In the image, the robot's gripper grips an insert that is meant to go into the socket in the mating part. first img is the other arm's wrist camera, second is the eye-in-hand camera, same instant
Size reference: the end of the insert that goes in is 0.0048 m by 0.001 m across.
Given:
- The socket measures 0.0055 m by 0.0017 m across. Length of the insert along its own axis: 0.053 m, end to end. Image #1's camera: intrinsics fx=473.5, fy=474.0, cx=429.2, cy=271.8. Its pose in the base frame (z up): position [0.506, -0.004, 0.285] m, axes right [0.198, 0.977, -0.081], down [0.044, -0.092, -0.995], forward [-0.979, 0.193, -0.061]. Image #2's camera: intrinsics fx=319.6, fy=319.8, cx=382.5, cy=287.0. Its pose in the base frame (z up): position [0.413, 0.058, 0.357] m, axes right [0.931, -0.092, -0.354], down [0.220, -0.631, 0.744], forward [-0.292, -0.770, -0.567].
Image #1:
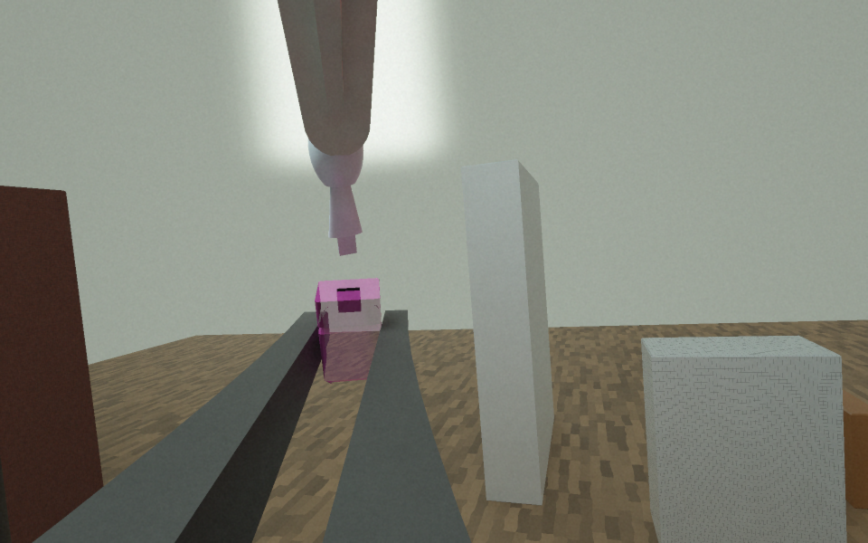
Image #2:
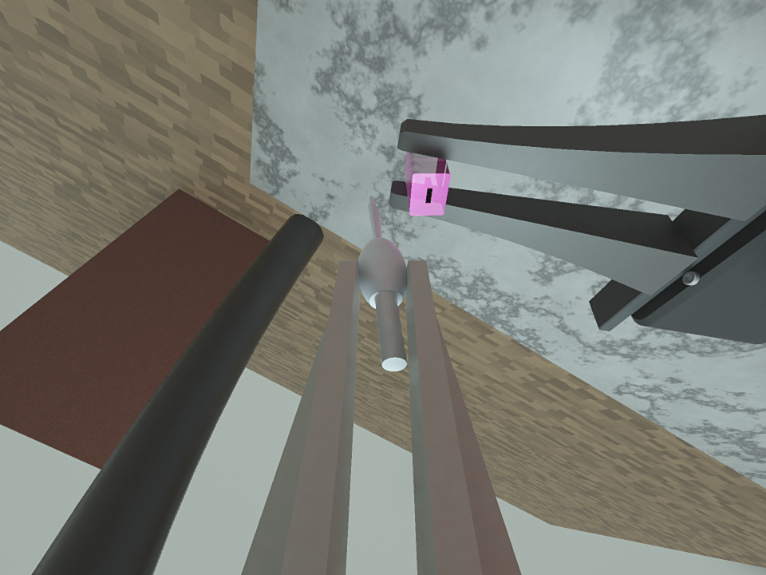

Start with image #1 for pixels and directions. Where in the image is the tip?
(347, 253)

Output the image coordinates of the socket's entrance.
(348, 289)

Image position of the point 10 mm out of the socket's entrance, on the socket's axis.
(345, 250)

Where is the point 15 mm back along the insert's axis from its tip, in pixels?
(342, 201)

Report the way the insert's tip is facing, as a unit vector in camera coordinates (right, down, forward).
[0.01, 0.87, 0.50]

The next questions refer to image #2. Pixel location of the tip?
(372, 201)

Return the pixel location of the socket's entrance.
(428, 195)

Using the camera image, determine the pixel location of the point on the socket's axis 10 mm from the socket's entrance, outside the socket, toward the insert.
(432, 216)

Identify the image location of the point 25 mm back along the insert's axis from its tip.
(380, 262)

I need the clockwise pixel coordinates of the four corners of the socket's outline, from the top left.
(427, 187), (432, 187), (430, 203), (425, 203)

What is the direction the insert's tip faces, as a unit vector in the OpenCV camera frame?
[-0.10, -0.78, 0.61]

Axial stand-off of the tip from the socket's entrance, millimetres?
2.1 mm

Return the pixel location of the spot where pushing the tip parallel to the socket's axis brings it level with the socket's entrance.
(372, 197)

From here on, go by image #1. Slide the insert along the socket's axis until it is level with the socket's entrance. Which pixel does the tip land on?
(348, 261)

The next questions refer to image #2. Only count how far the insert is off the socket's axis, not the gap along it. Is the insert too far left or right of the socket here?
left

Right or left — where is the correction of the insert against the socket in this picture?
Right

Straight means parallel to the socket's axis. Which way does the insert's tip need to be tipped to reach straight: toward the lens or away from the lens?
Away from the lens, by 1.8°.

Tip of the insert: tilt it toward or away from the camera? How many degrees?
Away, 1.8°

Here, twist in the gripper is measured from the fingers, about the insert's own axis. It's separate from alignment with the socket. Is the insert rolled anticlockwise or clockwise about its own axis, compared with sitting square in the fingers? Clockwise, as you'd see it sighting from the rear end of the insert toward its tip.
anticlockwise

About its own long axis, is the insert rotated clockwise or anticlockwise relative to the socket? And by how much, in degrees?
anticlockwise, 14.4°

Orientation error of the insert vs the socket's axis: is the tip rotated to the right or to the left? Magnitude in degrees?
left, 4.5°

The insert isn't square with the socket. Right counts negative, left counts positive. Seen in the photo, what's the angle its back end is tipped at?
-4.5°

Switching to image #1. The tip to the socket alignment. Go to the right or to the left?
left
